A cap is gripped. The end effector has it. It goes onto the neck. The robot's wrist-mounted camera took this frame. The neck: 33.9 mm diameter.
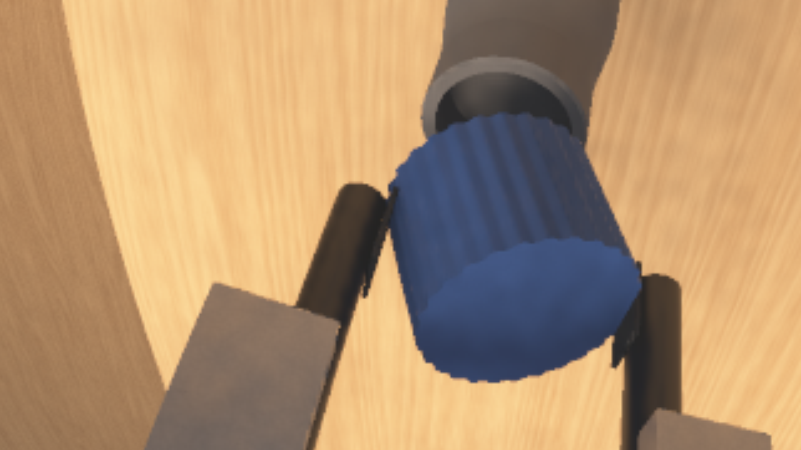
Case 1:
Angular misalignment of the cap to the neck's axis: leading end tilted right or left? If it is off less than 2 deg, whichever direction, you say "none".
Left

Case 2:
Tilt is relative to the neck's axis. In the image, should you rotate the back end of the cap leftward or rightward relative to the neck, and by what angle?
Leftward, 23°

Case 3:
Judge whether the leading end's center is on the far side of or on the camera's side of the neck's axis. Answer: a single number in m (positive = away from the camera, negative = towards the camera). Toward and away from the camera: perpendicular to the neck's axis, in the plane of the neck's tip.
0.0018

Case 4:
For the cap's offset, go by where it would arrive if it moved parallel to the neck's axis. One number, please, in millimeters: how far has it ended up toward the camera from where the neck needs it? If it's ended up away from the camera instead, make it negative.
-1.8 mm

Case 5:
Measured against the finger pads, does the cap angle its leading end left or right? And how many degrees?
Left, 23 deg
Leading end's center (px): [488, 193]
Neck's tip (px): [502, 129]
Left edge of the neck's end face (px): [424, 110]
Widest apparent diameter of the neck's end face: 162 px
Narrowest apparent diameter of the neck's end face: 126 px
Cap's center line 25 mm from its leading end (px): [524, 298]
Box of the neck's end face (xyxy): [424, 61, 583, 190]
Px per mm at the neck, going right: 5.0
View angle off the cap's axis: 48 deg
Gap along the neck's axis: 0.0169 m
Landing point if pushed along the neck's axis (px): [502, 136]
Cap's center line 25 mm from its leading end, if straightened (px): [466, 294]
